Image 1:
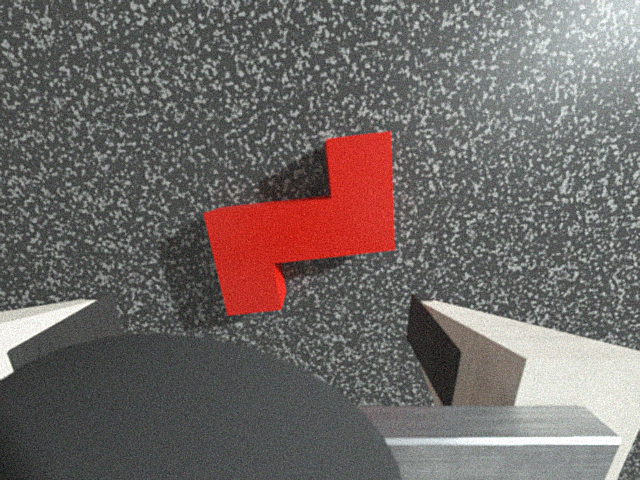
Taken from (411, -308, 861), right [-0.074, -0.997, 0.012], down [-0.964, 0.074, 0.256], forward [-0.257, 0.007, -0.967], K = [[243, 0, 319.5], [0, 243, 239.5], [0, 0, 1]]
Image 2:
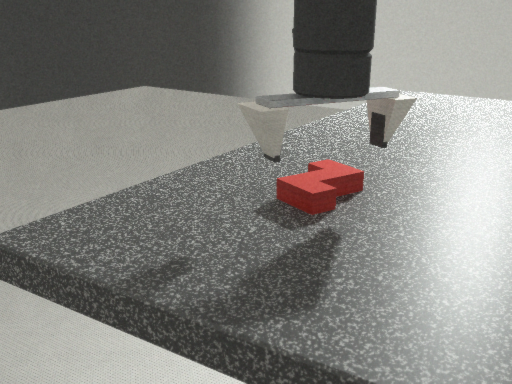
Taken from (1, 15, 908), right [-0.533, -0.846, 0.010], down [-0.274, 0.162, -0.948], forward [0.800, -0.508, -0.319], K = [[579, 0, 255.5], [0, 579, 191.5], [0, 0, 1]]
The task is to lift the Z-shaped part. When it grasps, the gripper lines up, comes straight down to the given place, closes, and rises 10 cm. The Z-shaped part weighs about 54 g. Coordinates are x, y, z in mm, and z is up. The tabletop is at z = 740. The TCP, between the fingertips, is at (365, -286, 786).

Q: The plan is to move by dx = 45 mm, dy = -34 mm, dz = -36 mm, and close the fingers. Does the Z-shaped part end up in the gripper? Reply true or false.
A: true
